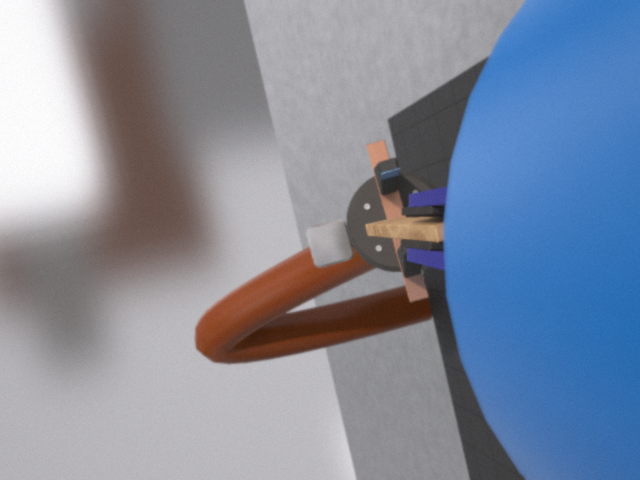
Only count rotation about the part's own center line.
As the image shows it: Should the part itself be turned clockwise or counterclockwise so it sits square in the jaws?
clockwise

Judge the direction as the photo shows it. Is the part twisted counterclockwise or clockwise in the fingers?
counterclockwise

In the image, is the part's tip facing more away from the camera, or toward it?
away
